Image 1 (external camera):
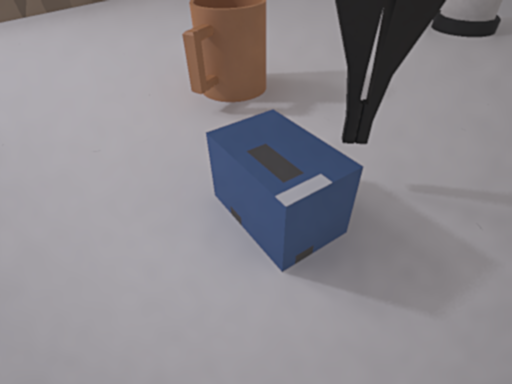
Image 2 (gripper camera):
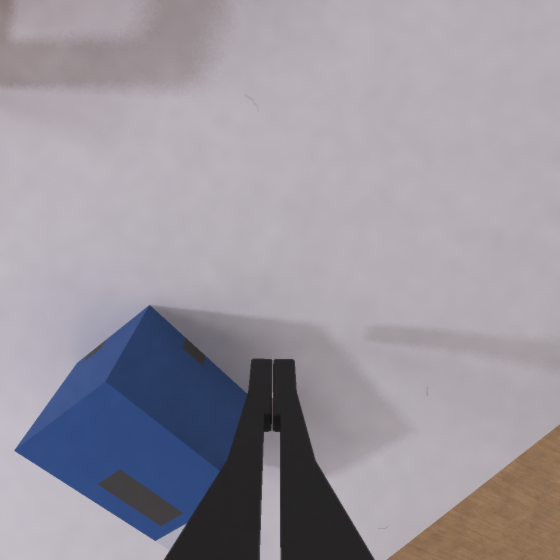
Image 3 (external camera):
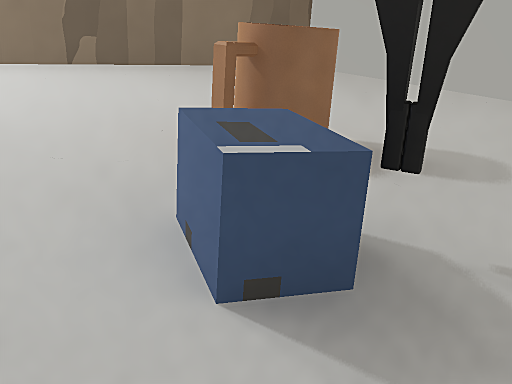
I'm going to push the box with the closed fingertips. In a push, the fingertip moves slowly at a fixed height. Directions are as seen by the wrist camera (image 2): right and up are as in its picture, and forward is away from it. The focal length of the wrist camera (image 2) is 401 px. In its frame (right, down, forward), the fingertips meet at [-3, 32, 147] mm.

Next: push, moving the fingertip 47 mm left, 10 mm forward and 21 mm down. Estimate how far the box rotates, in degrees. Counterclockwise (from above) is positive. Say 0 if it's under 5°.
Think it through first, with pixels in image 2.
The push goes from [272, 366] to [152, 414].
In image 2, it goes mostly left.
The center of mass is at [159, 425]. Projected to the push's height, it's at [154, 439].
The push's line passes above the center of mass.
Pushing left, above the center of mass, turns it counterclockwise.
Answer: 23
